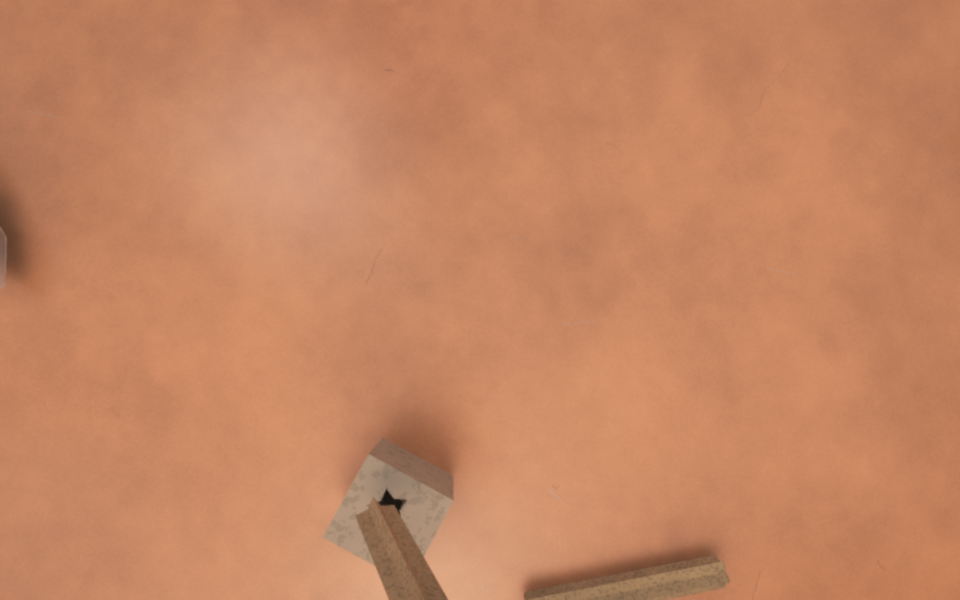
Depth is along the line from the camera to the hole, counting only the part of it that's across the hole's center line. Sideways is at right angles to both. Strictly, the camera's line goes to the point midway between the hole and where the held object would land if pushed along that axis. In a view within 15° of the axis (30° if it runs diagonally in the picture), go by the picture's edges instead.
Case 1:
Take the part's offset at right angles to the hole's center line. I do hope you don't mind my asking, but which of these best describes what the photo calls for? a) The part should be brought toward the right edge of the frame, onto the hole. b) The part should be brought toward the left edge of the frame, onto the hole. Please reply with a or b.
a
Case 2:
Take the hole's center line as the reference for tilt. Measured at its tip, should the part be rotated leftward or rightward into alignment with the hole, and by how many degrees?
Rightward, 21°
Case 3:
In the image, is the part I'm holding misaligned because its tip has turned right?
No
